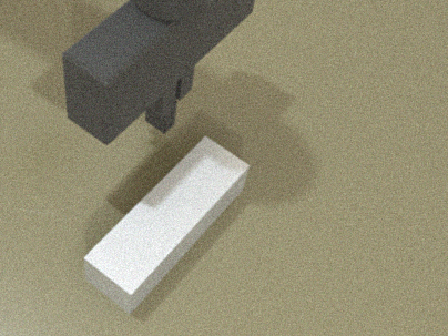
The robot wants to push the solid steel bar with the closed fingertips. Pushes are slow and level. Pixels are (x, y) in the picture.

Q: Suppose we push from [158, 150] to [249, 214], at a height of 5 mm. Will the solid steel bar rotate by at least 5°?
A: Yes

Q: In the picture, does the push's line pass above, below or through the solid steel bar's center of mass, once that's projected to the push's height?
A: Above it

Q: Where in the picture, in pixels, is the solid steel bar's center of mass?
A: [169, 221]

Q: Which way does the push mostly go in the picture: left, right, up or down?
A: right
